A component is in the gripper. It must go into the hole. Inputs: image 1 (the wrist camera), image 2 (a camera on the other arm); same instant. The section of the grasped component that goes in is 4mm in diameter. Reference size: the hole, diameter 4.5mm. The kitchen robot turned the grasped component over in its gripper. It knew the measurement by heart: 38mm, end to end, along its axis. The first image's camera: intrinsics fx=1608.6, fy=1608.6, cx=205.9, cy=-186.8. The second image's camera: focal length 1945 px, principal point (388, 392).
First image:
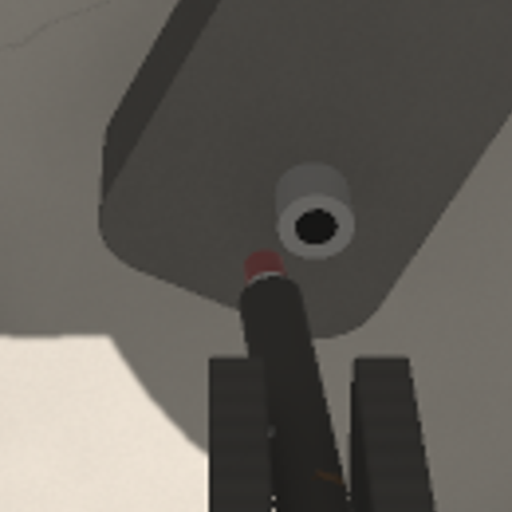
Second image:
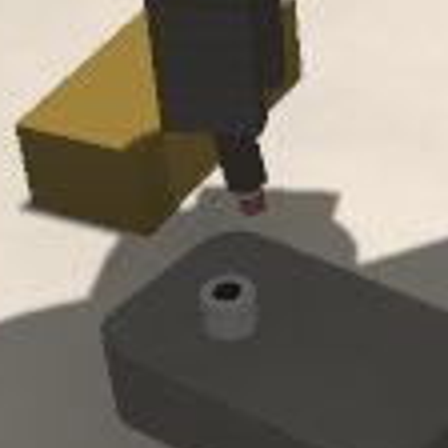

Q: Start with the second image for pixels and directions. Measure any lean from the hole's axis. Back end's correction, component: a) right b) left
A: a
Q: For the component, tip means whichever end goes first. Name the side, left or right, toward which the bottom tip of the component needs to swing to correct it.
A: left
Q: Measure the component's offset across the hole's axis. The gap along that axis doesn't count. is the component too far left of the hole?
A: no
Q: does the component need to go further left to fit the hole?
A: yes
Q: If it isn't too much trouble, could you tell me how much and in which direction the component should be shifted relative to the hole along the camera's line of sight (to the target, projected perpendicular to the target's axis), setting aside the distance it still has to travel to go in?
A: 4.8 mm toward the camera
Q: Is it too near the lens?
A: No
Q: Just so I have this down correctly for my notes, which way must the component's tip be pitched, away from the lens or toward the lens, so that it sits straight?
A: Toward
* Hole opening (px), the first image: (316, 227)
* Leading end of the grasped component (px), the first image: (263, 264)
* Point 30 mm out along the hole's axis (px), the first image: (346, 440)
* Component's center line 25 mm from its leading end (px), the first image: (306, 476)
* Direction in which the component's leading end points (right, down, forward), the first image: [-0.11, -0.45, 0.89]
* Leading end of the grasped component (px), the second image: (253, 206)
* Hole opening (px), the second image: (227, 291)
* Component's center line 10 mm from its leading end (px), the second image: (238, 152)
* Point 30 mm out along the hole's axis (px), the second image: (202, 116)
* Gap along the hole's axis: 10.9 mm
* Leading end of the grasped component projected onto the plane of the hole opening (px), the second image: (261, 267)
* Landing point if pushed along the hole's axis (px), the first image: (257, 197)
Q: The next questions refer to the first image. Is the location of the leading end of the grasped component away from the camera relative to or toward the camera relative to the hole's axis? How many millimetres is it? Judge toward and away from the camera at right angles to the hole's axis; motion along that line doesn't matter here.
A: Toward, 4.4 mm
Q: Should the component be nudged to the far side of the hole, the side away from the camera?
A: Yes
